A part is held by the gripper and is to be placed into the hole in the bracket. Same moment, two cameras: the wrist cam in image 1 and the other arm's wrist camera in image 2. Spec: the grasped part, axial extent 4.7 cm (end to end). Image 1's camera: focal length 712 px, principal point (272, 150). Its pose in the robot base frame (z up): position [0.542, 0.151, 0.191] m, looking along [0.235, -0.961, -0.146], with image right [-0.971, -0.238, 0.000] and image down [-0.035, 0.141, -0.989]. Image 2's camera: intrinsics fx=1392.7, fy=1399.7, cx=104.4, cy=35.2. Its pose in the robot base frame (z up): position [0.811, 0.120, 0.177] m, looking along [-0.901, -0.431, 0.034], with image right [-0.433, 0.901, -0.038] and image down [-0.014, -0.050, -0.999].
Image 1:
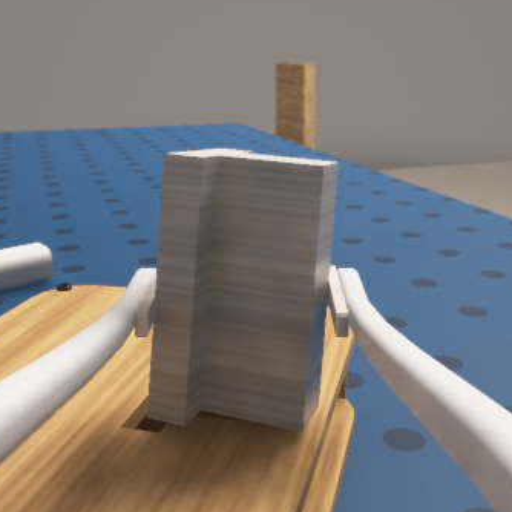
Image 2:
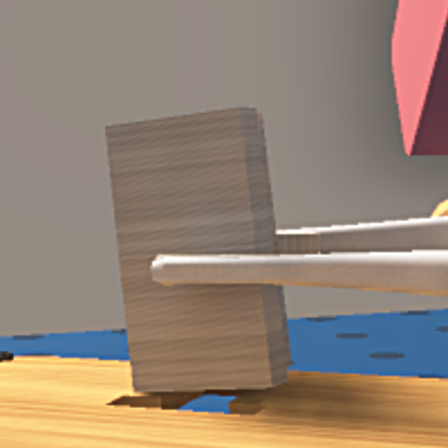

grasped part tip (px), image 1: (243, 404)
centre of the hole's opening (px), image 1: (214, 400)
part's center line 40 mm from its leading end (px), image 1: (258, 192)
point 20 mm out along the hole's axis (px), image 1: (213, 301)
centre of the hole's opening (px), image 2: (206, 392)
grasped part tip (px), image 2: (233, 378)
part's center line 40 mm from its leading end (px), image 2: (207, 153)
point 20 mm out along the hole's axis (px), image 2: (202, 277)
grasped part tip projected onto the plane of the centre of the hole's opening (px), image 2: (233, 385)
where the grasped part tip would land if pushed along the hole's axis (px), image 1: (243, 410)

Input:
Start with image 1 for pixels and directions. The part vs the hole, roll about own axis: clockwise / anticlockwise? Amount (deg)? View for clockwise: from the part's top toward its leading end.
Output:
clockwise, 4 degrees

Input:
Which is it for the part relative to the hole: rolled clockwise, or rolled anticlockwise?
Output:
clockwise

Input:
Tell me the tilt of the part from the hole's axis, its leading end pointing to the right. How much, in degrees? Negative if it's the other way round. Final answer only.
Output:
-5

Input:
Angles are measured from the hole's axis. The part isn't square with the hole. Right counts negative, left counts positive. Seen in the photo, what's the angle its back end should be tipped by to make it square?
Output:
5°

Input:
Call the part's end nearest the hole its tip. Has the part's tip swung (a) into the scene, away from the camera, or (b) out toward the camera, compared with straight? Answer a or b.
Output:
b

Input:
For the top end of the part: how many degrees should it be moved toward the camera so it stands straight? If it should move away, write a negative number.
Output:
+5°

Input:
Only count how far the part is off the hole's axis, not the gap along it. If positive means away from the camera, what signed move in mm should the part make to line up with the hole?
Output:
+4 mm

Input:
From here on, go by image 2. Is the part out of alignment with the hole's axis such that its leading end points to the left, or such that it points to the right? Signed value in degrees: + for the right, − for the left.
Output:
4

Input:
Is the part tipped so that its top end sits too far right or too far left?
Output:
left
